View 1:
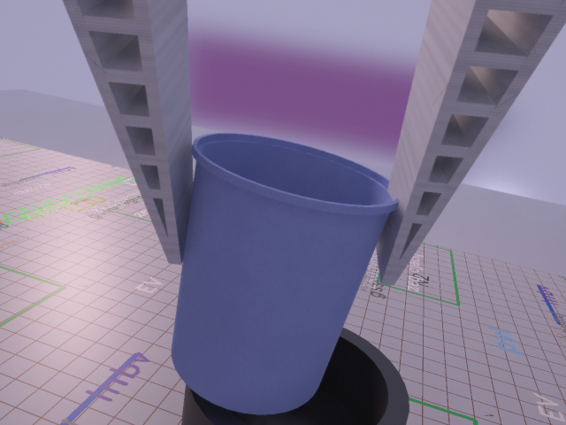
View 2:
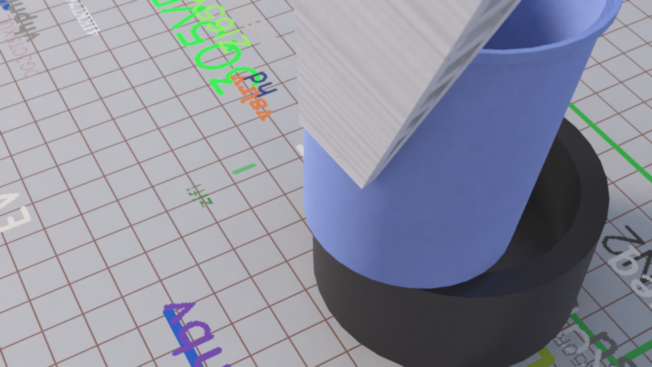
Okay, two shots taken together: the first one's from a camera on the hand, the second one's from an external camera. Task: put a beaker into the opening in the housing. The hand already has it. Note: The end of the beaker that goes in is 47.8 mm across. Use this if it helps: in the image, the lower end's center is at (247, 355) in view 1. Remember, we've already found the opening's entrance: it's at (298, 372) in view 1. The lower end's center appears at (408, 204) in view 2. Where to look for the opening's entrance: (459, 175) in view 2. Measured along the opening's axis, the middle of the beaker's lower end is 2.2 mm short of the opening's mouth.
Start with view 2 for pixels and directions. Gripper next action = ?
Tilt the beaker's rear end 4 deg to the left and 4 deg toward the viewer, pivoting on its lower end. Move the beaker 10.5 mm to the right and 13.0 mm away from the viewer. Then slide it straight in.
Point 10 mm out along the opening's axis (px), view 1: (304, 345)
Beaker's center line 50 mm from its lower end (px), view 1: (286, 211)
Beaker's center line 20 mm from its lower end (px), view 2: (422, 139)
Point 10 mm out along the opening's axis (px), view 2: (464, 145)
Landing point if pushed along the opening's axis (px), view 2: (407, 210)
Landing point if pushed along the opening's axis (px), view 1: (246, 361)
